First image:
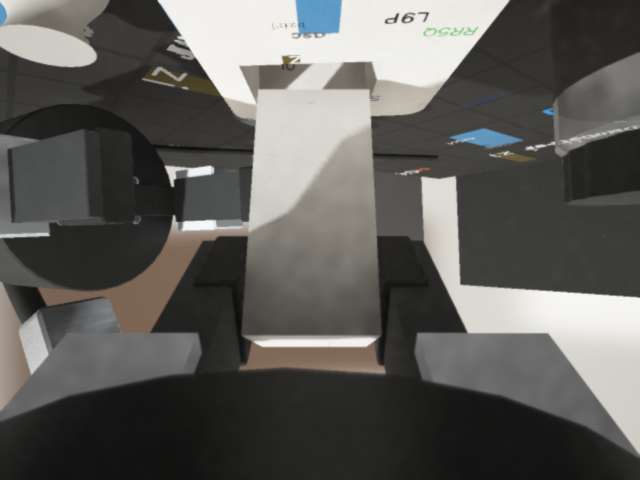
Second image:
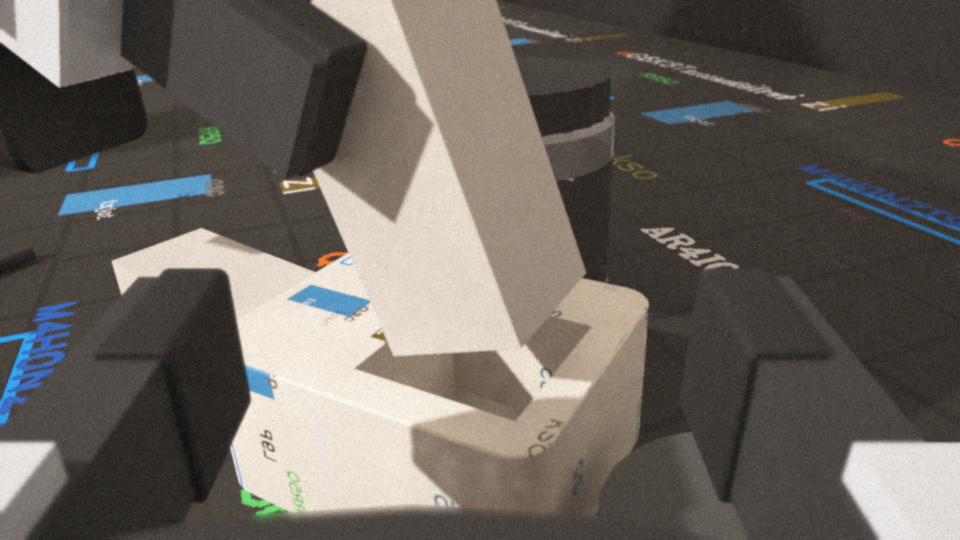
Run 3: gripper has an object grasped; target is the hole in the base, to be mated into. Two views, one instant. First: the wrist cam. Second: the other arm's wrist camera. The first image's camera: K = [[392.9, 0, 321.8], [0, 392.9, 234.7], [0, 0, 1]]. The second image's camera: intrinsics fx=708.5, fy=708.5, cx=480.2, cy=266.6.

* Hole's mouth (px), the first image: [312, 90]
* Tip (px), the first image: [314, 123]
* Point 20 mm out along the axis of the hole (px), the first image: [314, 154]
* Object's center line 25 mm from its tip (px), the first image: [314, 192]
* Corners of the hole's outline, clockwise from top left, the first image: [238, 65], [383, 60], [366, 109], [260, 112]
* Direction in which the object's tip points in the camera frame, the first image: [0.00, -0.94, 0.34]
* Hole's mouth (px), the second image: [477, 346]
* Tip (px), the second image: [491, 314]
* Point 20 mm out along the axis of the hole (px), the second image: [473, 265]
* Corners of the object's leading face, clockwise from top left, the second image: [393, 356], [469, 287], [586, 273], [521, 349]
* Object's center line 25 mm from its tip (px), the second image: [450, 206]
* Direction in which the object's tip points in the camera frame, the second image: [0.34, 0.89, 0.29]
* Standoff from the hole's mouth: 9.1 mm
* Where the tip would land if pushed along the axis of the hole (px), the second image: [493, 350]
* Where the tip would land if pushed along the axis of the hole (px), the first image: [313, 95]
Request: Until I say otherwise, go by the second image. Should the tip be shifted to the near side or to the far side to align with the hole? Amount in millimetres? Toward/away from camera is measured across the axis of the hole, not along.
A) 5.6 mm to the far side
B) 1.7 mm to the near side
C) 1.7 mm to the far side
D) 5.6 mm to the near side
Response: C
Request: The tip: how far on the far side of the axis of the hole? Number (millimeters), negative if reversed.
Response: -1.7
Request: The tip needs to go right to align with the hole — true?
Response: No
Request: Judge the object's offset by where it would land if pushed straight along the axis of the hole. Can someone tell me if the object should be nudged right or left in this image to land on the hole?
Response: It should be nudged left.
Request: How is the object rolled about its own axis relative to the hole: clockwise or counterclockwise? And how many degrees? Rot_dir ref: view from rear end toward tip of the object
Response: 0 degrees
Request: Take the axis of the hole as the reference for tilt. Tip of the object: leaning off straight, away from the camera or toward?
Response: Toward
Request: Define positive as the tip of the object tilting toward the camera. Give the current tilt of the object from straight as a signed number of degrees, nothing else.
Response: 8
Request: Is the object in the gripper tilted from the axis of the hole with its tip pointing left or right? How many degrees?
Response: 18 degrees right
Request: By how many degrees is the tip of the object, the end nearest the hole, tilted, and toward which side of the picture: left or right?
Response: 18° to the right
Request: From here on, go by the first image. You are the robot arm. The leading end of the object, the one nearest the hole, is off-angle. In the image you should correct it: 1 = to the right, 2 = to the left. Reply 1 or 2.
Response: 2
